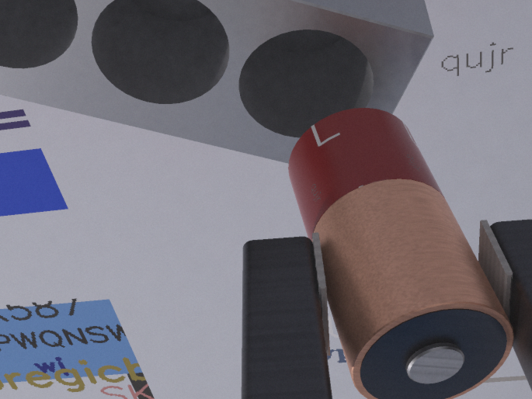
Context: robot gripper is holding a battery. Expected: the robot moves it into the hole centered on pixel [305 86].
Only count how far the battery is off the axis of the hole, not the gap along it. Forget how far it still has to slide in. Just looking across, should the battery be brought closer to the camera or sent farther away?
closer
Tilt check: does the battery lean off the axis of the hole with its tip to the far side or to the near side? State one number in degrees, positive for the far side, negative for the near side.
1
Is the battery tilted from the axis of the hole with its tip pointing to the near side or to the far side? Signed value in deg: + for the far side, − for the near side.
1
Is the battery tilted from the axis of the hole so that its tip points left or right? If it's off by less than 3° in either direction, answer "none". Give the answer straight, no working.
Left
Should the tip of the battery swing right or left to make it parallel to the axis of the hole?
Right
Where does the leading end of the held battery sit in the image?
(350,159)
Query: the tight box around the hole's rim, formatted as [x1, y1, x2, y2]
[239, 29, 373, 137]
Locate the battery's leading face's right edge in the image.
(412,146)
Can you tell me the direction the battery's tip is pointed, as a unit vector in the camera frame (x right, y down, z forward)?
[-0.15, -0.62, 0.77]
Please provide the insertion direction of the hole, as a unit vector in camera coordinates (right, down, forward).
[0.04, -0.66, 0.75]
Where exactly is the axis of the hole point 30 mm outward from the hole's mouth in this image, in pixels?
(310,184)
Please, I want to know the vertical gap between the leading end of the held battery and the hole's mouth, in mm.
14 mm
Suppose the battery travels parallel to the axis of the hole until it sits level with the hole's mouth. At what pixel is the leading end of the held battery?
(346,115)
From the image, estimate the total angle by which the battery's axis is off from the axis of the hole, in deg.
11°
